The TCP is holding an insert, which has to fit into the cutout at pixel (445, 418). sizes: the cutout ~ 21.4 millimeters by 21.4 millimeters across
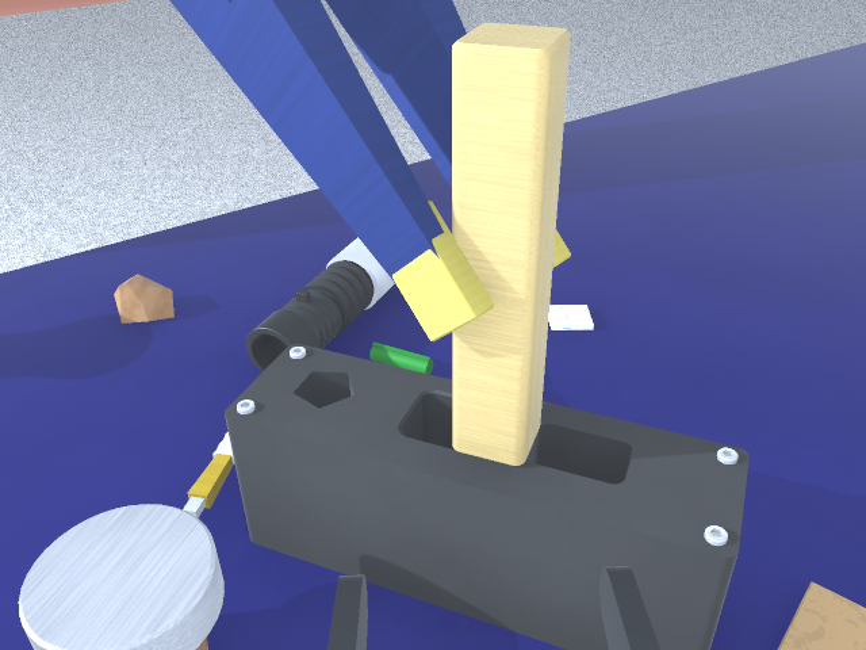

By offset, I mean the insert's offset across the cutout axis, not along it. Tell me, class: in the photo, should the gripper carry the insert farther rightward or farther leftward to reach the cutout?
It should carry it farther leftward.
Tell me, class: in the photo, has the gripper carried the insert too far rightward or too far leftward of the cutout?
It has carried it too far rightward.
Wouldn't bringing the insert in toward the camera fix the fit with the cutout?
No
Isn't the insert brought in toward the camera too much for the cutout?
Yes
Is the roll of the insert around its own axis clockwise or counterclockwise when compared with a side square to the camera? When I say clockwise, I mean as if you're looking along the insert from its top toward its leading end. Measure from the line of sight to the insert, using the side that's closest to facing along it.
Clockwise
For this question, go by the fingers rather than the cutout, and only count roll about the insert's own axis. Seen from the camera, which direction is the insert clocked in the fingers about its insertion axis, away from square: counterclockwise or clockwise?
counterclockwise
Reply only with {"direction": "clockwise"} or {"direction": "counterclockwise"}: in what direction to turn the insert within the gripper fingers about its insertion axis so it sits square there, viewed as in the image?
{"direction": "clockwise"}
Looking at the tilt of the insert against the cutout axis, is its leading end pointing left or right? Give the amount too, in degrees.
0 deg
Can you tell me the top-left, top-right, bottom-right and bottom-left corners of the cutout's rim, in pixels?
(425,389), (492,405), (467,450), (396,432)
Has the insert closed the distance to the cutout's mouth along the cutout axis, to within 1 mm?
Yes
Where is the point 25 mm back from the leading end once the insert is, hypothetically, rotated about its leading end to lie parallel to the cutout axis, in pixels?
(499,365)
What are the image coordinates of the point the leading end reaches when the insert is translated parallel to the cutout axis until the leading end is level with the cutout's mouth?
(496,437)
